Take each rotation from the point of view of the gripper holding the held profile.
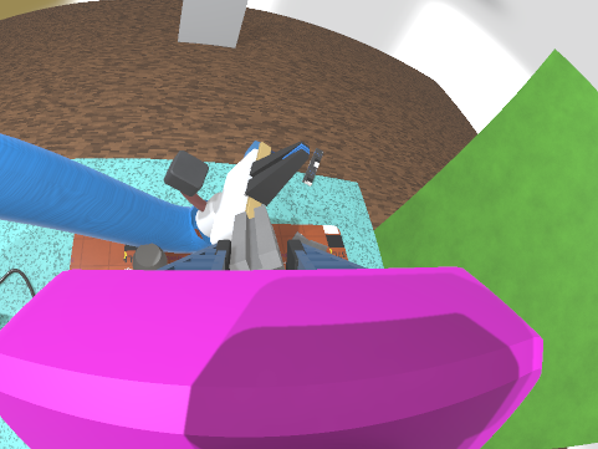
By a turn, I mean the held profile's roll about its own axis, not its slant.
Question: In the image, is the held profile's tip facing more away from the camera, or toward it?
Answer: Away

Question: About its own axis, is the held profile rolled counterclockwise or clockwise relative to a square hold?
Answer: Counterclockwise

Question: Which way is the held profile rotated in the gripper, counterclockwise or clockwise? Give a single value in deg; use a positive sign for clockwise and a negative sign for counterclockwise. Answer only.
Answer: -20
